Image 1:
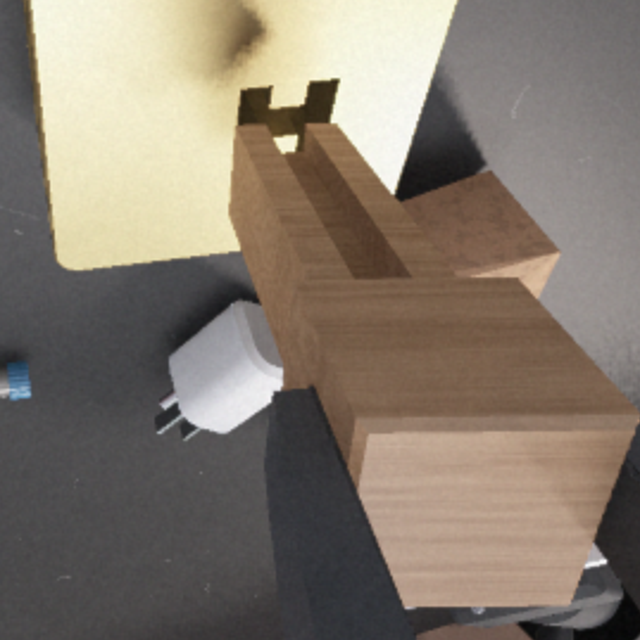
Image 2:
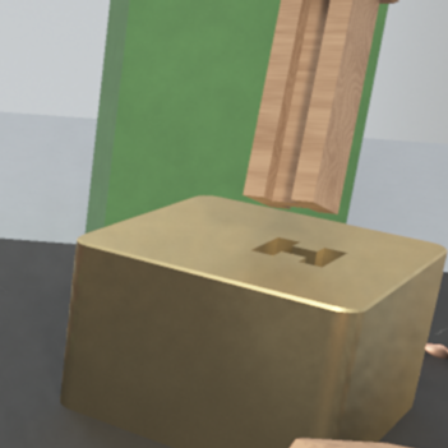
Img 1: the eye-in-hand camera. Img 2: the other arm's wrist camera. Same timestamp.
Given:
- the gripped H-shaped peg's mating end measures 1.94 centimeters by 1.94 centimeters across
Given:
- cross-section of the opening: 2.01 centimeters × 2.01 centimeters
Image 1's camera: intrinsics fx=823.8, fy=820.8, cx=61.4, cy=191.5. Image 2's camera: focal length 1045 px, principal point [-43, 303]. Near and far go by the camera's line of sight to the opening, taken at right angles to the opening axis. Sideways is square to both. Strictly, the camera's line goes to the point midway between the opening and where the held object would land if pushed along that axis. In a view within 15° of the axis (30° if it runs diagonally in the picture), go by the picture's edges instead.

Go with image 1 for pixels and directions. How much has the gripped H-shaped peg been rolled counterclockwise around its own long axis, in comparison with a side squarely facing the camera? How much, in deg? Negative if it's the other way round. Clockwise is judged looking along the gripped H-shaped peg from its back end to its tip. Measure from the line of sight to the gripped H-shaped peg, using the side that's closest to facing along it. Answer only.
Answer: -30

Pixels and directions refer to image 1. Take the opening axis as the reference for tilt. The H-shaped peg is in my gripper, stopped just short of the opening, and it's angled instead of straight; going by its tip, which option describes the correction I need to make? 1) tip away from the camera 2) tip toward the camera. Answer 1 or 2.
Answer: 2

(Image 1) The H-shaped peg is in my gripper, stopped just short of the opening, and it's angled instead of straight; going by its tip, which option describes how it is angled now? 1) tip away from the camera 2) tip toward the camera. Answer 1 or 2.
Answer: 1
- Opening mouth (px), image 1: [284, 122]
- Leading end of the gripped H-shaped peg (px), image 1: [281, 170]
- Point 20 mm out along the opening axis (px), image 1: [315, 190]
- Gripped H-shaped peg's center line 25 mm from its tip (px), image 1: [315, 233]
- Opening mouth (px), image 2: [299, 251]
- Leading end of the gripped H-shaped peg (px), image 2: [290, 204]
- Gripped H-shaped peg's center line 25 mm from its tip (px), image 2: [308, 114]
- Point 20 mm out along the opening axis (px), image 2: [312, 180]
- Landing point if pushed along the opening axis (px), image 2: [282, 248]
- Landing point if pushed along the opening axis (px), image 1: [263, 128]
